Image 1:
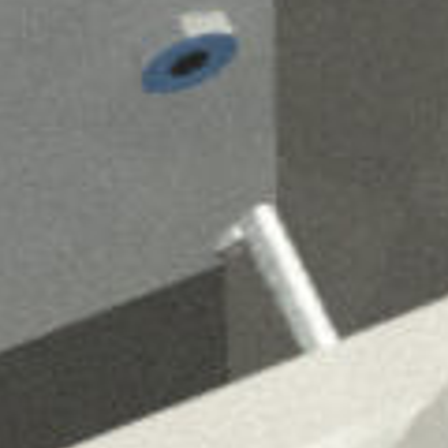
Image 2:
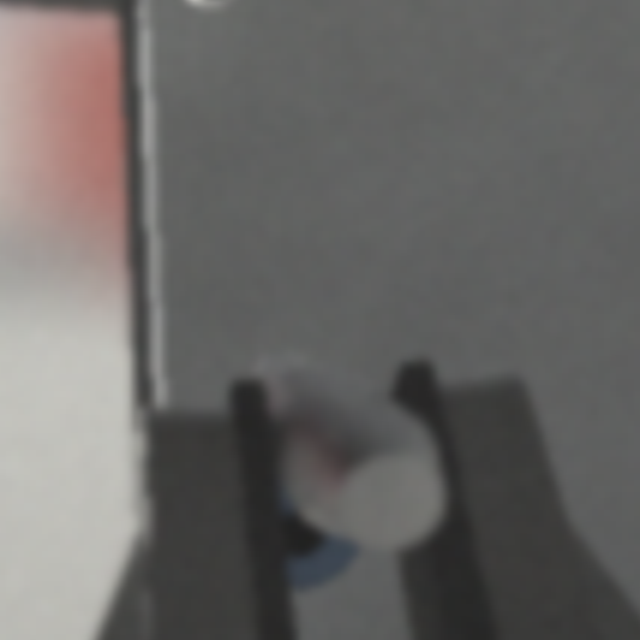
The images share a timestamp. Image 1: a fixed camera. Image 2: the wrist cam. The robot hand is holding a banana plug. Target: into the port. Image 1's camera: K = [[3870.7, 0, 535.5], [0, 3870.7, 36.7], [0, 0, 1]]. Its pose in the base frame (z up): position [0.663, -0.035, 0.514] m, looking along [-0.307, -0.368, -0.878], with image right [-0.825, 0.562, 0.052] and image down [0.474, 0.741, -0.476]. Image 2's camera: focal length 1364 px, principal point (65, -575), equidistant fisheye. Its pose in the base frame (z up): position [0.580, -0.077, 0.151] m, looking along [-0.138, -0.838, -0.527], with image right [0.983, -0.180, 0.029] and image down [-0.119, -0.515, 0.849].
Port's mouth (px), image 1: (189, 62)
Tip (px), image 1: (253, 212)
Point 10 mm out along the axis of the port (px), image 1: (230, 147)
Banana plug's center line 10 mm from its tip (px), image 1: (294, 295)
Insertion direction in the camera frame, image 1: [-0.43, -0.81, 0.41]
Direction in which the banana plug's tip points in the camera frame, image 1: [-0.43, -0.80, 0.42]
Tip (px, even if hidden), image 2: (280, 375)
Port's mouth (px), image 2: (299, 534)
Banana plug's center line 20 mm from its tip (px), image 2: (322, 423)
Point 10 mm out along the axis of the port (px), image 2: (318, 566)
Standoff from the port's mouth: 10.2 mm
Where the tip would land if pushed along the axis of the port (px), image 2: (264, 357)
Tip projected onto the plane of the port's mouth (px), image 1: (213, 128)

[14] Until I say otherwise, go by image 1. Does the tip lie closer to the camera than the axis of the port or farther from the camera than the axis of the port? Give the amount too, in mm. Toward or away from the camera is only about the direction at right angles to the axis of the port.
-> 15.8 mm farther

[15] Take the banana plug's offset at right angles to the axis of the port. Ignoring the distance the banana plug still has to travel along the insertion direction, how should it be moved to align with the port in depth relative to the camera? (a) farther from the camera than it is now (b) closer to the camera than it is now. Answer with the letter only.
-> b
